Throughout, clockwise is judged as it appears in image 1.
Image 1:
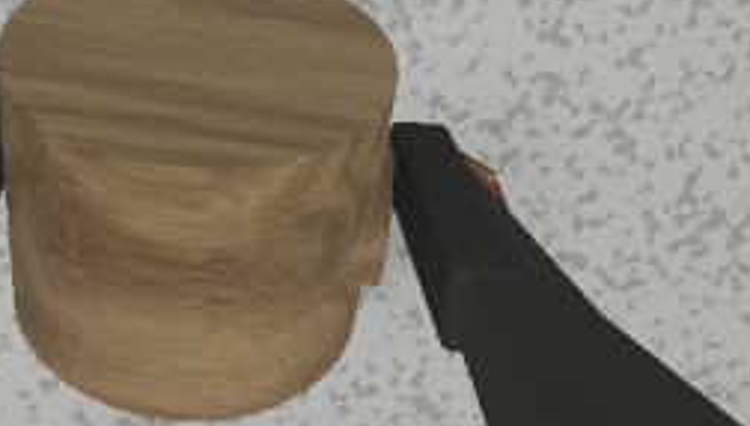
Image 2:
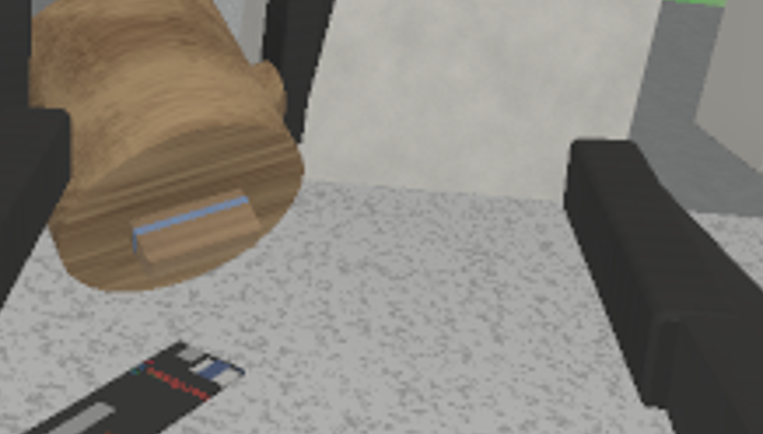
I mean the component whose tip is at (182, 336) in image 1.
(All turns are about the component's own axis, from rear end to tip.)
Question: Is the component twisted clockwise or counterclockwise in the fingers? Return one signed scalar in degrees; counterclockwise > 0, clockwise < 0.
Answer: -8.3
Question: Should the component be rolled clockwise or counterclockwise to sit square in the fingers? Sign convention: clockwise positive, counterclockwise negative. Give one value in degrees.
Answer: -8.3
